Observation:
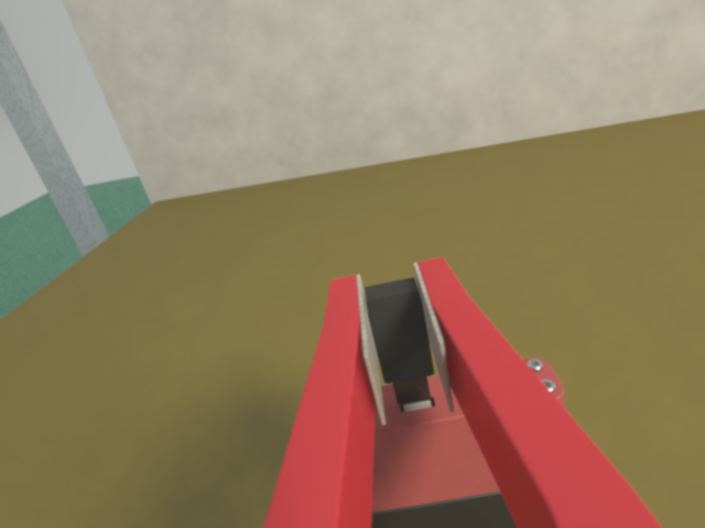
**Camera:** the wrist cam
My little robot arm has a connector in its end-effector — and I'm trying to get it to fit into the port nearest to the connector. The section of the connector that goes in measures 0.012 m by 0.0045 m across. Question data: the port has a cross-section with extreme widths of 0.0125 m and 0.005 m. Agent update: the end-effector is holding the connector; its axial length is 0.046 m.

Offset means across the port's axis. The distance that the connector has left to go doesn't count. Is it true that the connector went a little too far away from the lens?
Yes

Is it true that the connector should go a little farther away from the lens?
No

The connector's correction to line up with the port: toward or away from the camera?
Toward

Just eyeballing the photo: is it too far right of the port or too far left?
It's too far left.

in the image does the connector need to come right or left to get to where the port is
right
